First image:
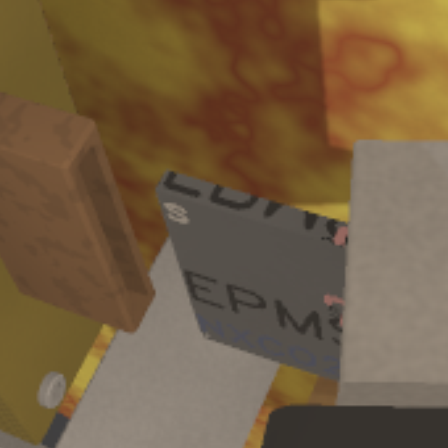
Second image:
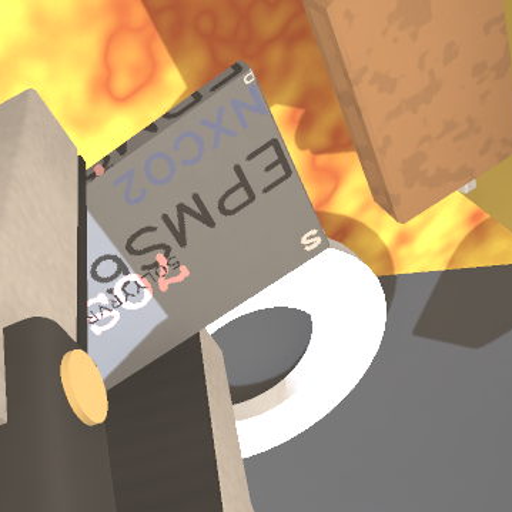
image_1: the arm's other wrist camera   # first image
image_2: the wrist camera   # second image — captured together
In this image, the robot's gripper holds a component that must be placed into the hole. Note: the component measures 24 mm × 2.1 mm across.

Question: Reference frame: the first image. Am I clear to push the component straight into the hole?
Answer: Yes. It's lined up and straight, so push it straight in.
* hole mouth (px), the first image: [117, 238]
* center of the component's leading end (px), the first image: [184, 261]
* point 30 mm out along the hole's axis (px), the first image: [436, 338]
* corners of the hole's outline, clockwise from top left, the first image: [92, 143], [149, 297], [138, 317], [77, 166]
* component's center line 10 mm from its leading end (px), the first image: [288, 294]
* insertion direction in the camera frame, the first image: [-0.95, -0.25, 0.18]
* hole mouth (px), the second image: [353, 119]
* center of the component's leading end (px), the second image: [290, 162]
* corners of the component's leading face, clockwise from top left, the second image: [241, 58], [252, 67], [331, 246], [321, 235]
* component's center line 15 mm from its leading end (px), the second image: [160, 250]
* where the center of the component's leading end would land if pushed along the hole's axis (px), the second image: [353, 119]
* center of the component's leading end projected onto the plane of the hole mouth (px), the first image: [116, 239]
